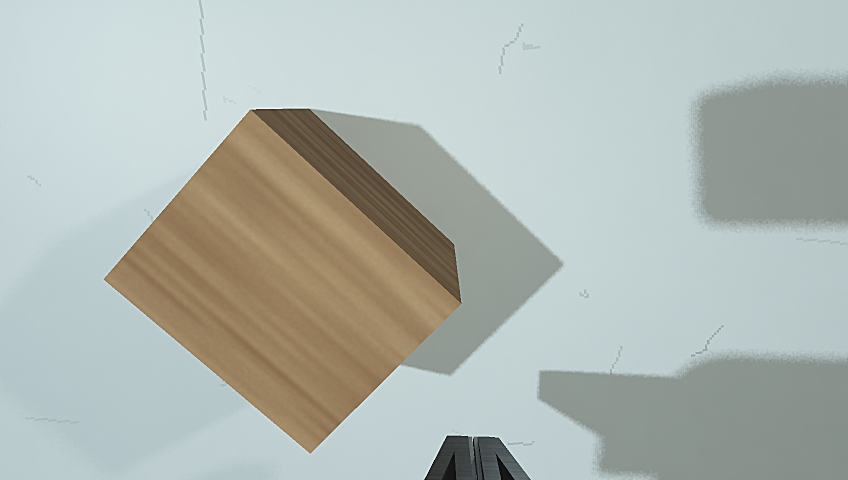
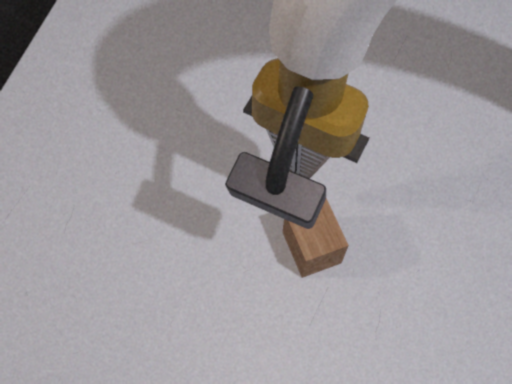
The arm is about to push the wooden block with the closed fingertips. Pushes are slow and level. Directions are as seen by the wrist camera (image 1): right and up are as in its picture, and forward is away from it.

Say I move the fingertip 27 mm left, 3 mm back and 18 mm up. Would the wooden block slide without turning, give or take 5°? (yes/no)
no
